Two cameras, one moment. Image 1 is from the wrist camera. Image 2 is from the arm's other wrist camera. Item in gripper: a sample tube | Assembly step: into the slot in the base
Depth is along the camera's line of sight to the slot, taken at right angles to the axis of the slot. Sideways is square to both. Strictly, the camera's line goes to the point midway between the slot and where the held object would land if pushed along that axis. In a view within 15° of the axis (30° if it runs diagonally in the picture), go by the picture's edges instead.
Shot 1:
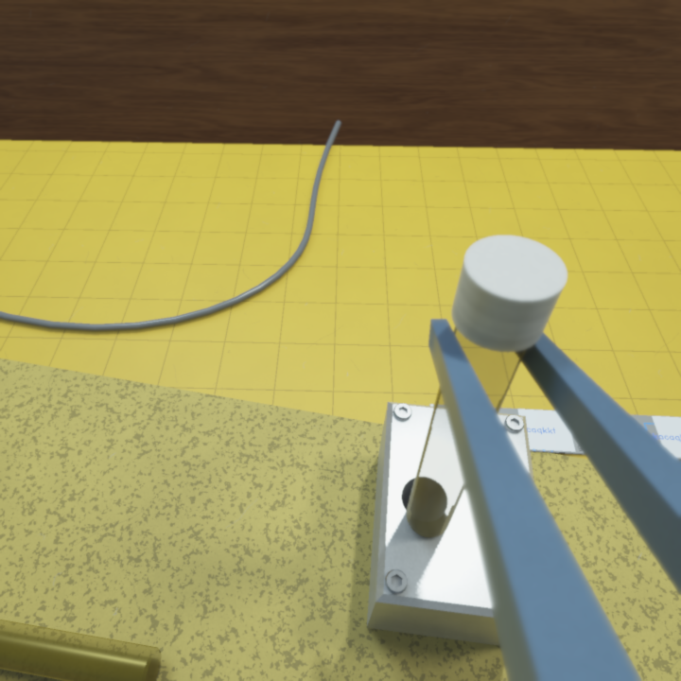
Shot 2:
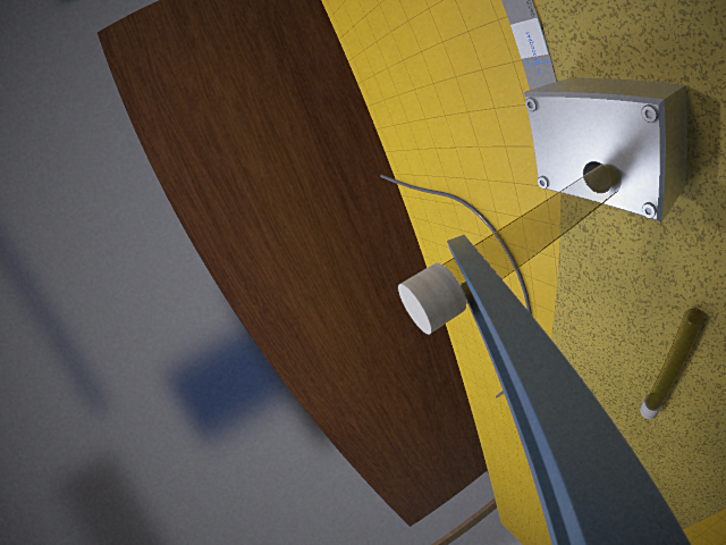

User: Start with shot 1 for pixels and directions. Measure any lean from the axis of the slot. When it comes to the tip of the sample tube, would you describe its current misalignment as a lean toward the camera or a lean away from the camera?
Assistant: Toward
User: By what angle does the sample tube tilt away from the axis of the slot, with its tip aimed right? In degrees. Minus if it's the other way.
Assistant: 2
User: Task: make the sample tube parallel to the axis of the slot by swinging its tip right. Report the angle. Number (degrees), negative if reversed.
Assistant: -2
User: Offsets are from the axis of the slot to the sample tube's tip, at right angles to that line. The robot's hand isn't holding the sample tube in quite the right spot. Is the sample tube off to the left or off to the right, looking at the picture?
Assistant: It's off to the right.
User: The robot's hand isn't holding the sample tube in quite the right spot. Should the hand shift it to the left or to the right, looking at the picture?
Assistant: It should shift it to the left.
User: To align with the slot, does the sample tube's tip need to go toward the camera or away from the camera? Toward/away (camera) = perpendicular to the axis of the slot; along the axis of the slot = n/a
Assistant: away
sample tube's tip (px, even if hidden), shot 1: (427, 517)
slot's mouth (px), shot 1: (424, 498)
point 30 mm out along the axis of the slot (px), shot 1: (440, 459)
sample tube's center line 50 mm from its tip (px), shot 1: (456, 434)
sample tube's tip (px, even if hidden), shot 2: (608, 178)
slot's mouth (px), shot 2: (597, 177)
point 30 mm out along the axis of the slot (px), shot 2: (563, 203)
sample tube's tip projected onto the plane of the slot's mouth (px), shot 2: (609, 178)
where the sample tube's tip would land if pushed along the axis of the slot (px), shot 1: (427, 517)
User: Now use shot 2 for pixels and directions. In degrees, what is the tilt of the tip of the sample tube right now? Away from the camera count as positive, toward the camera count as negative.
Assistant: -3°
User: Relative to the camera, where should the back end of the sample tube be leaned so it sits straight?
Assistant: Toward the camera
